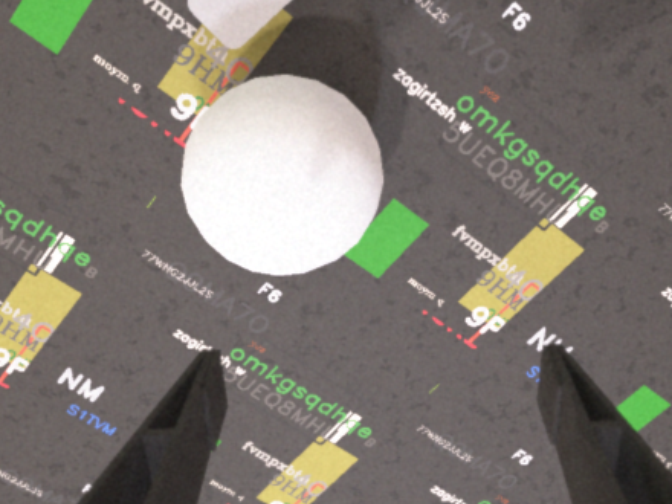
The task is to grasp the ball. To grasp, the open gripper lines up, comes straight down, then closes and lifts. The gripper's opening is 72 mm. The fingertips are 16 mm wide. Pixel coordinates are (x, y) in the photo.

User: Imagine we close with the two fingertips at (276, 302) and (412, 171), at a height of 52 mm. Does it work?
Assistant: No.
